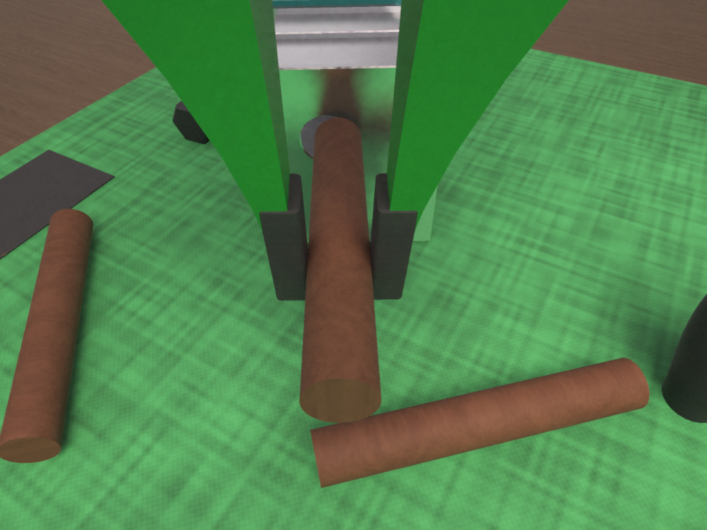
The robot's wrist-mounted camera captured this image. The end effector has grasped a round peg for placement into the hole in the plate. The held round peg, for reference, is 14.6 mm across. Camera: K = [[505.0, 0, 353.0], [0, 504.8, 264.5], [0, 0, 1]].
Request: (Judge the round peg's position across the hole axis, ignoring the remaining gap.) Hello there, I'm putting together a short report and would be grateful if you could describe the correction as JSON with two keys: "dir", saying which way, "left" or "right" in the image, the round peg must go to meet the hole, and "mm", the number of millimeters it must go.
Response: {"dir": "left", "mm": 3.4}

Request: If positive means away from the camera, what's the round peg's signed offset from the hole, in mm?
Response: -2.2 mm

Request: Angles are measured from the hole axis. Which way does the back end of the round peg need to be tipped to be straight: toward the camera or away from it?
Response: The back end needs to be tipped away from the camera.
